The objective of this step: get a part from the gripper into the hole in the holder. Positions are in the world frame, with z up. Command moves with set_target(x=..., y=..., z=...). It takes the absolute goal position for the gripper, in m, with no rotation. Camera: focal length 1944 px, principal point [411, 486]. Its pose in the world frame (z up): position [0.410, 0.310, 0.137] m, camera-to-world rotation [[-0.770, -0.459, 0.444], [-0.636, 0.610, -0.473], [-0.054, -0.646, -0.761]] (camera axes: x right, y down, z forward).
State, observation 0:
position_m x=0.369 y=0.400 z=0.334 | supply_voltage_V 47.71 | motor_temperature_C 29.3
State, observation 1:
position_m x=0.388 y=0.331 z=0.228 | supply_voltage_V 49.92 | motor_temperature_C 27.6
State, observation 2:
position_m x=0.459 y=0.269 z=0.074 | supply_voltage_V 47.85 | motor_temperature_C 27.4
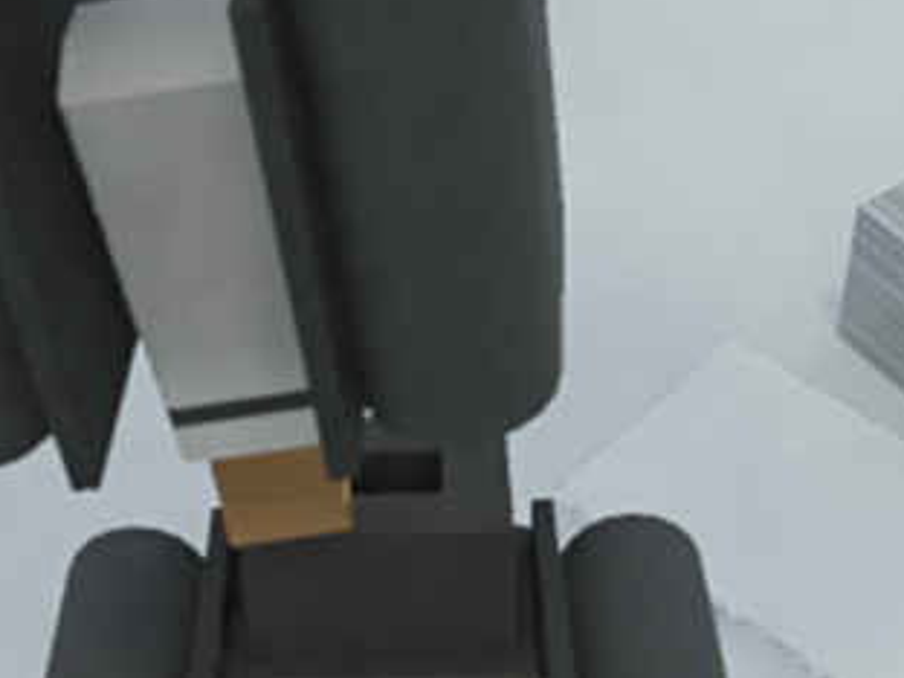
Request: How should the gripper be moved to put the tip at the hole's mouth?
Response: set_target(x=0.459, y=0.262, z=0.071)
